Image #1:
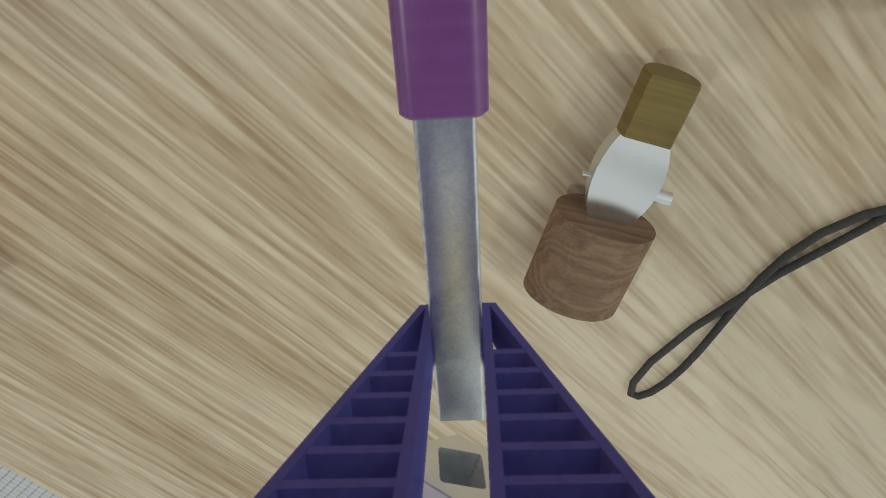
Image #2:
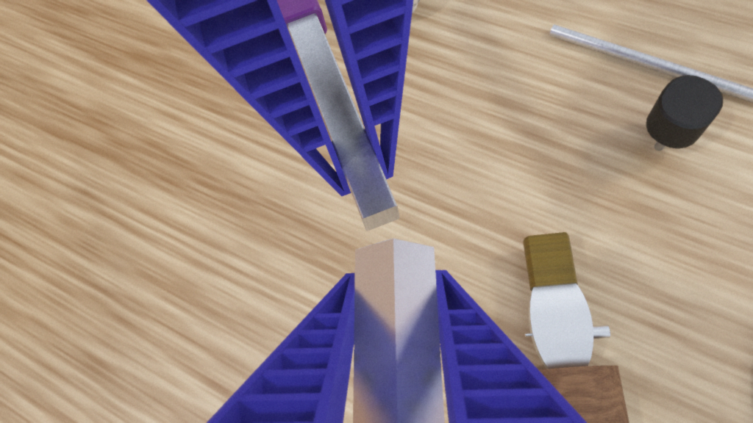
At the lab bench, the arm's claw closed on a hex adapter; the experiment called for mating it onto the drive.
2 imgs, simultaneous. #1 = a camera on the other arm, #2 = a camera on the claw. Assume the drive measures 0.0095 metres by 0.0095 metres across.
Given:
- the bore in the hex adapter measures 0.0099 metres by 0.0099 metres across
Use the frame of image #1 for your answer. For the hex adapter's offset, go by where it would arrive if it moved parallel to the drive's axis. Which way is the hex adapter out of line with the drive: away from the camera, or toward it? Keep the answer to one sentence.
It is out of line toward the camera.
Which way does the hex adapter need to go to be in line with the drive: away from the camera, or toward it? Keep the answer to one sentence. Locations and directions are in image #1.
It needs to go away from the camera.
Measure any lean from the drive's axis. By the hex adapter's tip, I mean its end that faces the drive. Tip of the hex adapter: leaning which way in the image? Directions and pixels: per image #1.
Right
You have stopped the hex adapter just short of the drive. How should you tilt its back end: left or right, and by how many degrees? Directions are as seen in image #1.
Right, 19°
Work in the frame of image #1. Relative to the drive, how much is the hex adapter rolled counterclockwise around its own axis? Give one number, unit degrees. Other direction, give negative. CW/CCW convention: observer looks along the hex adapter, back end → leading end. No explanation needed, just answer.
-3
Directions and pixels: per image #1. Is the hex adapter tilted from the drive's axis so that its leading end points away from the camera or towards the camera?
away
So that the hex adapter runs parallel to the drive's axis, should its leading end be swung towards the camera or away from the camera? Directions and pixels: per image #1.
towards
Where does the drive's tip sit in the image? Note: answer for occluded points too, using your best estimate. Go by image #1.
(461,402)
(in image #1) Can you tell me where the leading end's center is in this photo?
(461,467)
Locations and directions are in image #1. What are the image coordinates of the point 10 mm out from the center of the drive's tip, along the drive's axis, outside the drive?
(463,435)
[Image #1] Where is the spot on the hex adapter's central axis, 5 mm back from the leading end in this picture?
(454,484)
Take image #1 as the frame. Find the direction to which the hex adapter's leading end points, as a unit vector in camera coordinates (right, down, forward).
[0.28, -0.86, -0.42]
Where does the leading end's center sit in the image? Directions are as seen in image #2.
(395,256)
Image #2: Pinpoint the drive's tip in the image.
(381,218)
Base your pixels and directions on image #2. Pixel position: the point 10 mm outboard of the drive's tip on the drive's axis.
(395,253)
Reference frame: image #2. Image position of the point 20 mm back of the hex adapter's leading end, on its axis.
(397,340)
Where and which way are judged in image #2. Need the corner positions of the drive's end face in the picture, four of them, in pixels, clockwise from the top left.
(361,219), (397,205), (400,218), (366,231)
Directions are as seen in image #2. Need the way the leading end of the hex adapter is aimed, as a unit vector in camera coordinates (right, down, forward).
[-0.01, -0.88, 0.48]
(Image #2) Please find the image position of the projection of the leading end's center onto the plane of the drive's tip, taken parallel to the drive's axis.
(376,210)
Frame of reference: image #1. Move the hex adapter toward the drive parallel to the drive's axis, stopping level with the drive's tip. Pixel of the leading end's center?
(459,426)
